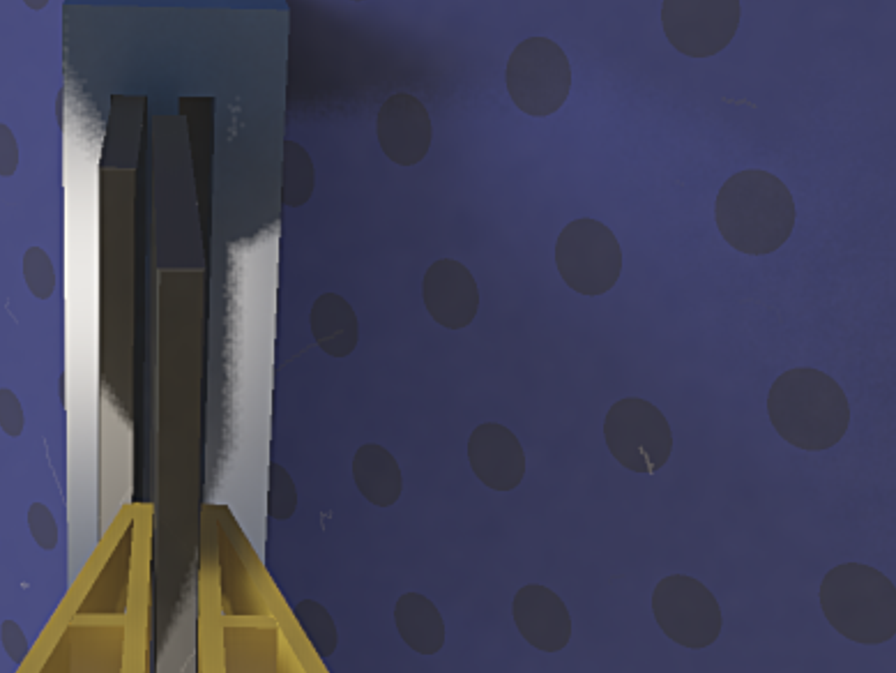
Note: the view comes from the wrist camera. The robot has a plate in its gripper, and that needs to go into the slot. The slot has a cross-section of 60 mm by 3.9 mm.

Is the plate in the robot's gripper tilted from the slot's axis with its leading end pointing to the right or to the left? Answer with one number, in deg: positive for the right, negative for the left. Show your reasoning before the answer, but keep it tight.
Leading end at (166, 388)
50 mm back along its center line: (175, 627)
If it were straight, that would be at (159, 628)
The difference has a component of 16.7 px to the right
At about 12.8 px/mm, that's 16.7 / 12.8 = 1.3 mm
Its tail end leans asin(1.3 / 50) = 1° that way, so its leading end points to the left
Final answer: -1
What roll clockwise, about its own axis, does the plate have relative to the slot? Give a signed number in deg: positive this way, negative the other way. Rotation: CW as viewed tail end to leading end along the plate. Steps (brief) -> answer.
Across its leading end, its midline runs from (150, 388) to (182, 388)
Matched to the slot, that would run from (150, 388) to (182, 388)
So it's rolled about 0°
Final answer: 0
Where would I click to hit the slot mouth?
(190, 360)
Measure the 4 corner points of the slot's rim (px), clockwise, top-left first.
(178, 96), (215, 97), (201, 591), (169, 591)
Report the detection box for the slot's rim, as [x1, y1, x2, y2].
[169, 96, 215, 591]
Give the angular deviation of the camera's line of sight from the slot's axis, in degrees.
21
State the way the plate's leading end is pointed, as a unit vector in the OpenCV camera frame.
[-0.04, -0.38, 0.92]
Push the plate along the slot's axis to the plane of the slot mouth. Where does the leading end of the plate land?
(167, 358)
